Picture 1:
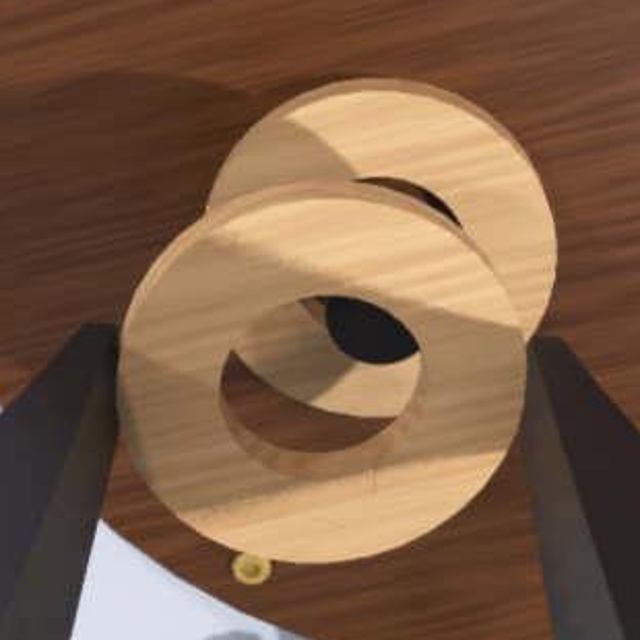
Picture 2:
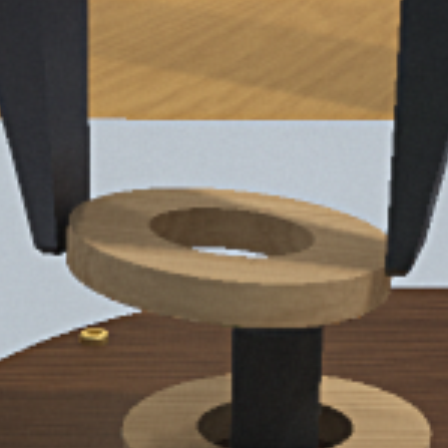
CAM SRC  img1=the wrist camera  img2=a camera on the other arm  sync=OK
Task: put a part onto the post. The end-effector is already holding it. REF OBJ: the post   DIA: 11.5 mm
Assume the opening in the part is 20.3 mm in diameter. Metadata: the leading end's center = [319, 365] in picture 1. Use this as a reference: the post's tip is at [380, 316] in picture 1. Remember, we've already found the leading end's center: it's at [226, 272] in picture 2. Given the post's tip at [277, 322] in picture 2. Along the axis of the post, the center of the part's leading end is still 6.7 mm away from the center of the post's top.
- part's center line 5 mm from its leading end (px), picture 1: [324, 388]
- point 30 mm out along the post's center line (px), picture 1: [388, 470]
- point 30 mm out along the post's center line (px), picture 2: [285, 72]
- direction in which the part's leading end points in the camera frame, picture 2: [-0.07, 0.87, 0.49]
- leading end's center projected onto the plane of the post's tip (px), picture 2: [225, 324]
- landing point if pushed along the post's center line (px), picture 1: [320, 334]
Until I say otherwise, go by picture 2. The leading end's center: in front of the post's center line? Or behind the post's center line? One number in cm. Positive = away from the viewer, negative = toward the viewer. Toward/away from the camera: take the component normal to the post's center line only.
-0.1
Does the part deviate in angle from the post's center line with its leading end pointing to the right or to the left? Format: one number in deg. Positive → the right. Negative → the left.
-6
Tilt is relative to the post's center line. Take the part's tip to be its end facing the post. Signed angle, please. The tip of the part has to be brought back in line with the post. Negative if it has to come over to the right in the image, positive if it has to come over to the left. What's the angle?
-6°
